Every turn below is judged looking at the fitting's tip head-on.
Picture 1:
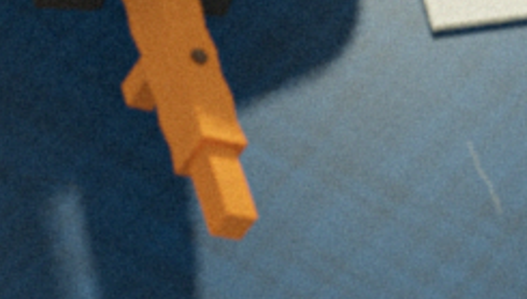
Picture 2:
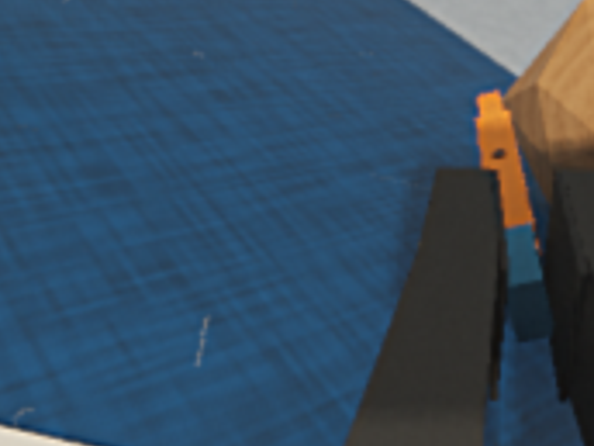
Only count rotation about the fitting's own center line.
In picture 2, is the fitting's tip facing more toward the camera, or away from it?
away
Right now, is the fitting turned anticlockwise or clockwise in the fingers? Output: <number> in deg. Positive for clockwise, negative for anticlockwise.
16
